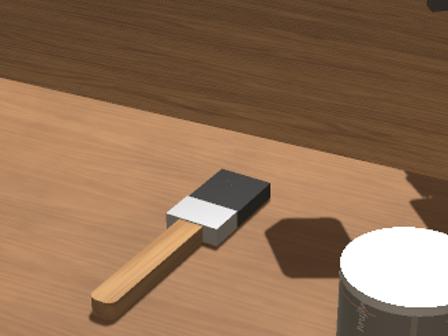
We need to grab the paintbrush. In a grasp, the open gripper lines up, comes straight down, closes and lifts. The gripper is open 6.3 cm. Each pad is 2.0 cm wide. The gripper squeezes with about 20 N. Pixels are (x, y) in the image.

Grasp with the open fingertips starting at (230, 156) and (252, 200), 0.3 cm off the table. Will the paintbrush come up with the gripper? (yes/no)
no
